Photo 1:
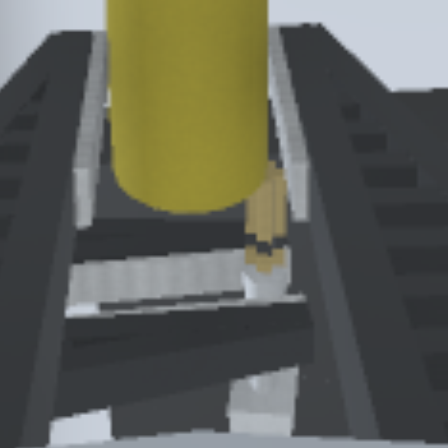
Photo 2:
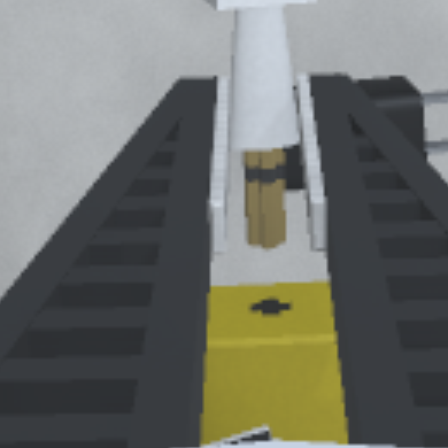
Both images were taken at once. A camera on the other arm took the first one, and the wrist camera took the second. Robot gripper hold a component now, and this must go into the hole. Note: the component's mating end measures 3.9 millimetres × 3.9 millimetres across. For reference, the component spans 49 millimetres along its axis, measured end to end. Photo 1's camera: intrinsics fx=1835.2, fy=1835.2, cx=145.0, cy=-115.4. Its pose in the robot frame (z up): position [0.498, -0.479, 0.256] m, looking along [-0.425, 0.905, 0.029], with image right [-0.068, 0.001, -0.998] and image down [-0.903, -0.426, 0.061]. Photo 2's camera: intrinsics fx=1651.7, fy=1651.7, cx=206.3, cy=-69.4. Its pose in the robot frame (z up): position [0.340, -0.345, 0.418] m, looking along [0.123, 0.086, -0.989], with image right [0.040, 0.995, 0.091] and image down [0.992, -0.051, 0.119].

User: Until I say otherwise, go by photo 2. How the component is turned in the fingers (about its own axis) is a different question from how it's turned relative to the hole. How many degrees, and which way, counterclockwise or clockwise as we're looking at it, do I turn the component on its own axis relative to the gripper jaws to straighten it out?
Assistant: 15 degrees clockwise
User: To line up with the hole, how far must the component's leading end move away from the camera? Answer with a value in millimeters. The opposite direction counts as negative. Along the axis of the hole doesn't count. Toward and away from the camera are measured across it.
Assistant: -7
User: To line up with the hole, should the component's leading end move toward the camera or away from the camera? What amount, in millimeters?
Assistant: Toward, 7 mm
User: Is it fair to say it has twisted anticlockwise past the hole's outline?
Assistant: Yes
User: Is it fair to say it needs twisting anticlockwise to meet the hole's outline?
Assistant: No
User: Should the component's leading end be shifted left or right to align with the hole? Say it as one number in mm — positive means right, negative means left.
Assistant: 0
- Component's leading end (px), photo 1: (266, 171)
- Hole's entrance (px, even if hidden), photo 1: (193, 141)
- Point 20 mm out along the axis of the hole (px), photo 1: (195, 305)
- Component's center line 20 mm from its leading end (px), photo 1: (265, 332)
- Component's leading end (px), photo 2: (266, 242)
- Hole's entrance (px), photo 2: (270, 306)
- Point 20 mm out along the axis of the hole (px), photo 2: (264, 116)
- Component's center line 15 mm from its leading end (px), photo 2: (261, 105)
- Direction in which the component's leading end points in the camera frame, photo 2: [0.04, 0.98, 0.17]
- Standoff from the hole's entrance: 4 mm
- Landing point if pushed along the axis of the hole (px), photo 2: (267, 279)
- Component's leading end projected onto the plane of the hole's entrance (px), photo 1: (266, 136)
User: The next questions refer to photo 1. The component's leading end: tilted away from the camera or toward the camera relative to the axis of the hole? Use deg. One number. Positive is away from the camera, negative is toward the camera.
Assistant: 0
